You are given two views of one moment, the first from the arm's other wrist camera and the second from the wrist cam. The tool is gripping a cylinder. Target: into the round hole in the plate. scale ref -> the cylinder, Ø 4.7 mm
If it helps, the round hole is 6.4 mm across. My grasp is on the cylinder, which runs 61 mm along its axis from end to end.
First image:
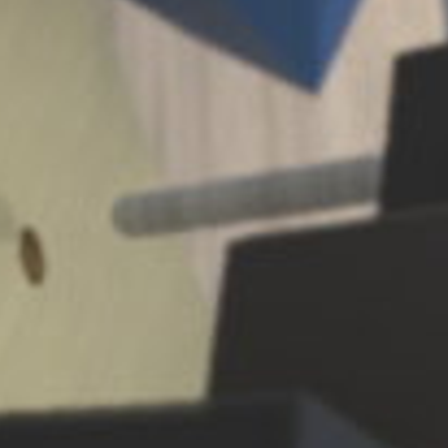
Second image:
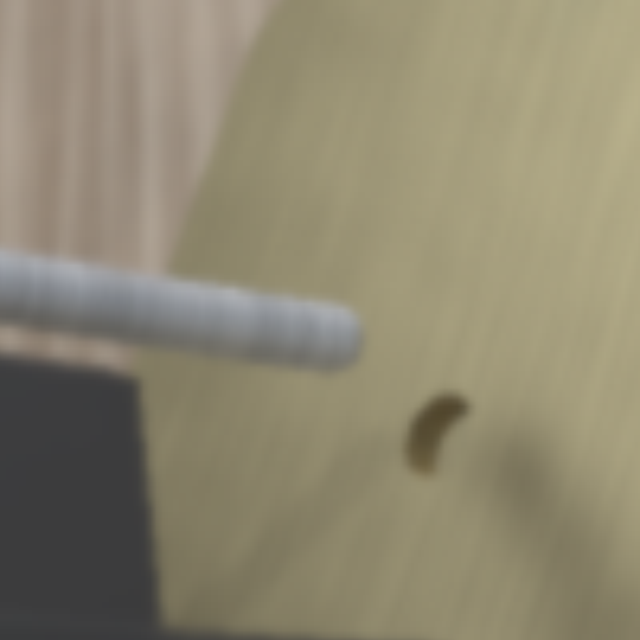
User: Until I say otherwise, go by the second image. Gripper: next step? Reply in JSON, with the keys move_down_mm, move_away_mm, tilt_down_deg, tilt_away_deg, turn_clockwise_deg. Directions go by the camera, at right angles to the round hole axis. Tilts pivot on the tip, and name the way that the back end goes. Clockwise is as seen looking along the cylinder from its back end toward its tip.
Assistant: {"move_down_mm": 2.9, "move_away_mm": -1.8, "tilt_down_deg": -17, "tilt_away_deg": -3, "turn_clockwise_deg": 0}
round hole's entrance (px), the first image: (32, 256)
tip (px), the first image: (115, 218)
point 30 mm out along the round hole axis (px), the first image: (309, 209)
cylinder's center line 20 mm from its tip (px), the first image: (280, 193)
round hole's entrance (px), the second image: (437, 434)
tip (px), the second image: (357, 343)
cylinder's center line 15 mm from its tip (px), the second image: (170, 315)
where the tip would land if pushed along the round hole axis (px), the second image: (443, 391)
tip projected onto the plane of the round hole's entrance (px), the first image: (36, 231)
